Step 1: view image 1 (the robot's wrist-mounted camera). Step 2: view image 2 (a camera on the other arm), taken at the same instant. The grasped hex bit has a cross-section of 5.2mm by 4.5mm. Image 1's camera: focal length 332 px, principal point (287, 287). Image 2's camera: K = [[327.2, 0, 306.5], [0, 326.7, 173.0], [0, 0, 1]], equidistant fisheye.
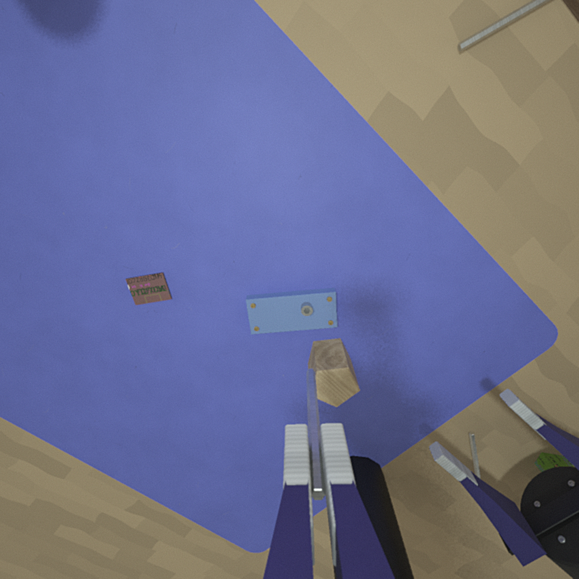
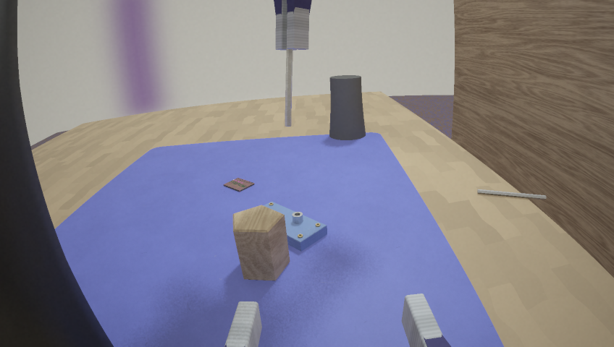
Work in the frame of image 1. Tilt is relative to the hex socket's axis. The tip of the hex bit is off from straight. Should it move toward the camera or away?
toward
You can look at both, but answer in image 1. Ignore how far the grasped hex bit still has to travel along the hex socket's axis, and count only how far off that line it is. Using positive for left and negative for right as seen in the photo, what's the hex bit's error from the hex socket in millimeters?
+1.7 mm
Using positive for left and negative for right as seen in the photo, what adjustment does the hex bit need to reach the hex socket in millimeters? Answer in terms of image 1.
-1.7 mm
